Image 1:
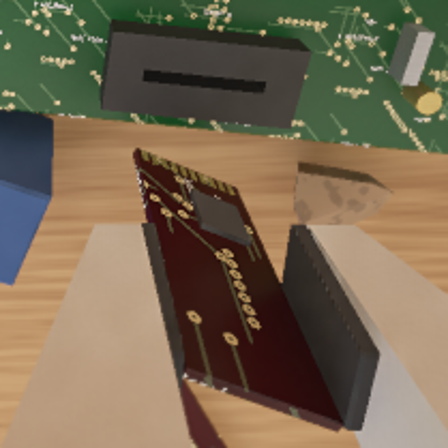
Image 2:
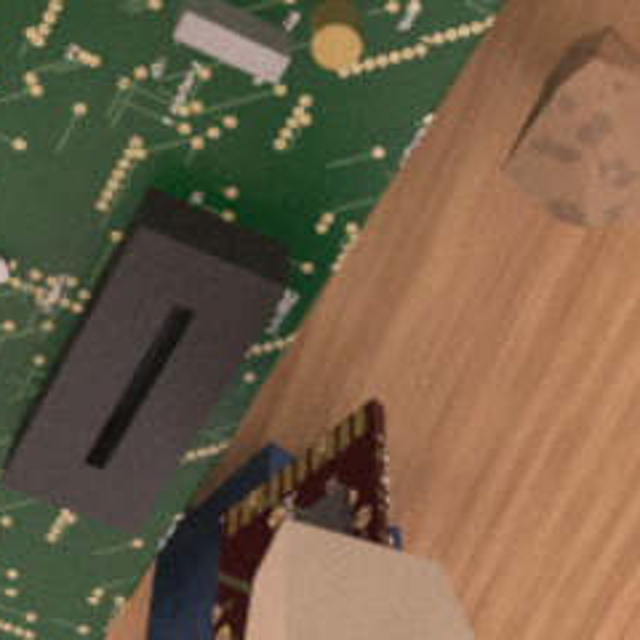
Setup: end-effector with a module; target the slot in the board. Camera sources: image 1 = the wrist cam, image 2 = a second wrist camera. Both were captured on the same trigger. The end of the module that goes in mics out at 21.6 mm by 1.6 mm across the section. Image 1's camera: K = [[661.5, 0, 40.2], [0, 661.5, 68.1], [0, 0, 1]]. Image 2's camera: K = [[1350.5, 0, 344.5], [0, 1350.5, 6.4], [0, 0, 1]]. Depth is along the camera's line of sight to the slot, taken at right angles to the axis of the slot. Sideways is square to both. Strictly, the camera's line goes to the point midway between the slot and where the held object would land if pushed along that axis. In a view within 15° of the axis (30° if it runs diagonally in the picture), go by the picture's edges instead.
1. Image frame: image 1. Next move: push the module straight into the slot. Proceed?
Not yet. Turn the module 18° anticlockwise, as seen from its back end. Shift the module 9 mm to the right and 16 mm nearer to the camera. Then push it straight in.

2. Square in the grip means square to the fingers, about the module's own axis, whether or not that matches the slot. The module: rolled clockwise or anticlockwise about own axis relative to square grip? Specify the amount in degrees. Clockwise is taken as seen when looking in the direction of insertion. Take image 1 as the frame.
24° clockwise

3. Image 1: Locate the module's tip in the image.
(184, 170)

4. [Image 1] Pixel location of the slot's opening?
(204, 81)

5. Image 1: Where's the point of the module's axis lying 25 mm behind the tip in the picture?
(213, 254)

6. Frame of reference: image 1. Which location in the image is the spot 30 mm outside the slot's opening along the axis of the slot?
(247, 167)

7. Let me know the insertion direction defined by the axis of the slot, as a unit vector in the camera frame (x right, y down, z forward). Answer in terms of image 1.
[0.03, -0.38, 0.92]

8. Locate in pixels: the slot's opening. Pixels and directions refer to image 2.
(137, 389)

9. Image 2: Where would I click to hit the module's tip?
(302, 460)

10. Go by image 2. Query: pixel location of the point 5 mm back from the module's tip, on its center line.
(301, 496)

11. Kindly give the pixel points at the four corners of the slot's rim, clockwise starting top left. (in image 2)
(174, 303), (196, 312), (103, 470), (82, 462)

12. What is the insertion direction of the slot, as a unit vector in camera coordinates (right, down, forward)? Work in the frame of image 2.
[-0.01, -0.41, 0.91]

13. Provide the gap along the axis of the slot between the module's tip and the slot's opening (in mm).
0

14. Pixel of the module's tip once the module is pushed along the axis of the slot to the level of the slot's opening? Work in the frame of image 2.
(302, 456)

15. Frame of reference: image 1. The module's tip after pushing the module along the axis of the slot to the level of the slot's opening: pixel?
(184, 169)
